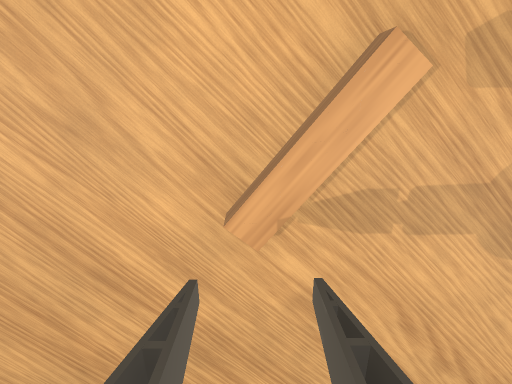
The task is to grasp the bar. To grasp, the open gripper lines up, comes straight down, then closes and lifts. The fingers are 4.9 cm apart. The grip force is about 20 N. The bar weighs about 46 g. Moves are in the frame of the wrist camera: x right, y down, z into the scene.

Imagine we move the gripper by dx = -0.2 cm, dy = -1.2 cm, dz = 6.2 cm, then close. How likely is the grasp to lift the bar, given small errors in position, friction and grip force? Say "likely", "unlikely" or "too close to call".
unlikely

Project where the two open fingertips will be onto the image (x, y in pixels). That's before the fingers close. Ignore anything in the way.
(214, 238) and (290, 237)
